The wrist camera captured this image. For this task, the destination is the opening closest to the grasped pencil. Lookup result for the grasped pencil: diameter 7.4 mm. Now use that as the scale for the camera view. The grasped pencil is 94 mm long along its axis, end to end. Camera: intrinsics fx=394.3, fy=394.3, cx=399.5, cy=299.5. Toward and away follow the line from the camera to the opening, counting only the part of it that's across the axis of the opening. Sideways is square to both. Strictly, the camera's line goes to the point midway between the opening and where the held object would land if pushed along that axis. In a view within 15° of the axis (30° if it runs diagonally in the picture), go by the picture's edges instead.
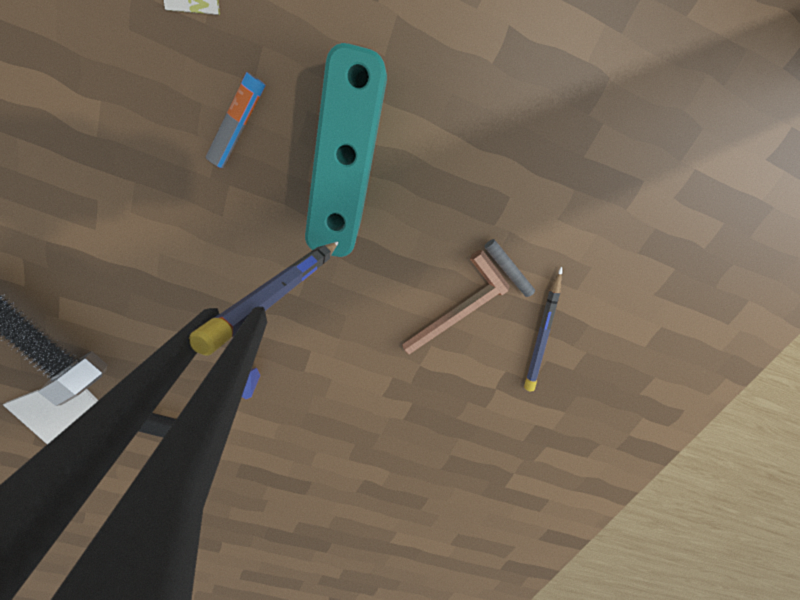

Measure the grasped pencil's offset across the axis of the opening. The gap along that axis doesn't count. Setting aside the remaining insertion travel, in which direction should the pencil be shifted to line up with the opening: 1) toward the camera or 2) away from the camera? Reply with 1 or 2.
1
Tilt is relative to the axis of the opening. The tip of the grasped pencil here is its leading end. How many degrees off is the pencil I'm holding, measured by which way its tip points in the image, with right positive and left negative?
14.0°
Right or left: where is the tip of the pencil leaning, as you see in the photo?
right
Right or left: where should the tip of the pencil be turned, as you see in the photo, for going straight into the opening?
left
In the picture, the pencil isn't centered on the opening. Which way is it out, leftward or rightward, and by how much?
Rightward, 4.4 mm
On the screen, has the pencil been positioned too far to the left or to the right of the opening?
It has been positioned too far to the right.
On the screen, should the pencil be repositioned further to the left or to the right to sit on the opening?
It should be repositioned further to the left.
